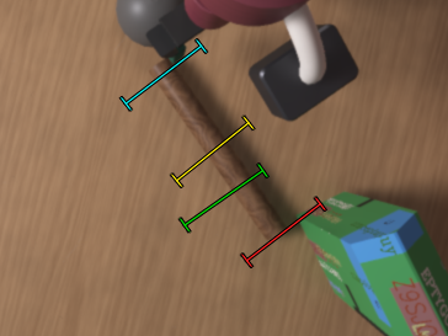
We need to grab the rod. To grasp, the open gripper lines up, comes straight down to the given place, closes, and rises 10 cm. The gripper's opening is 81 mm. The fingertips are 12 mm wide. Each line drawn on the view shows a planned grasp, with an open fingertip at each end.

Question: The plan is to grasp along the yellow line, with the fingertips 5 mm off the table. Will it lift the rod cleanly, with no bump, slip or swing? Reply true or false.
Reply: true
